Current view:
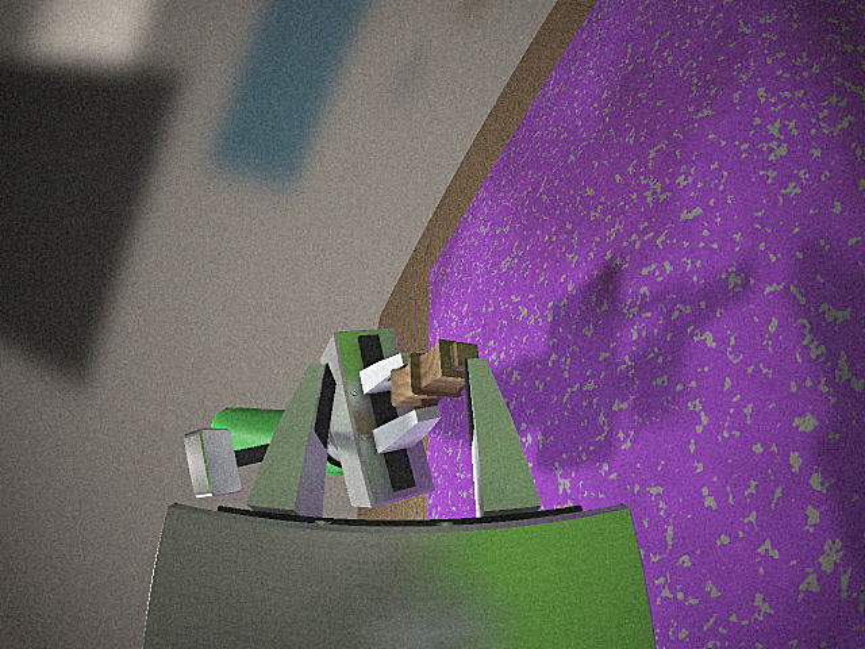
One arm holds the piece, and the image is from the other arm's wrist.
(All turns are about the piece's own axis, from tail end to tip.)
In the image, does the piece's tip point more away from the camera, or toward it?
Toward
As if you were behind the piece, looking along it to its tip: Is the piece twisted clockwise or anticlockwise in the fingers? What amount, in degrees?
12° anticlockwise
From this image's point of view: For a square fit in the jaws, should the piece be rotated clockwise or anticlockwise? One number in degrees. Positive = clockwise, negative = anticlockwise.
-12
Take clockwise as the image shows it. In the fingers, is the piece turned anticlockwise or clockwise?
Clockwise
